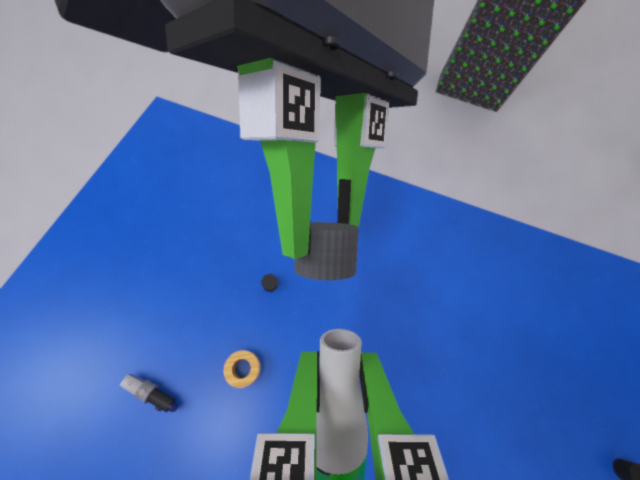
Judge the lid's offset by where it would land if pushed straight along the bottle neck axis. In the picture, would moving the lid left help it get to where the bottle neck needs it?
No
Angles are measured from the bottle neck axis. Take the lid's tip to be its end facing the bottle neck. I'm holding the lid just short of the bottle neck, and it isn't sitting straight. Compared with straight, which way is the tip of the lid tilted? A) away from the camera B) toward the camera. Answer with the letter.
B
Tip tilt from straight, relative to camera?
5° toward the camera.
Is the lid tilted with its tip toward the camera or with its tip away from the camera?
It's tilted 5° with its tip toward the camera.
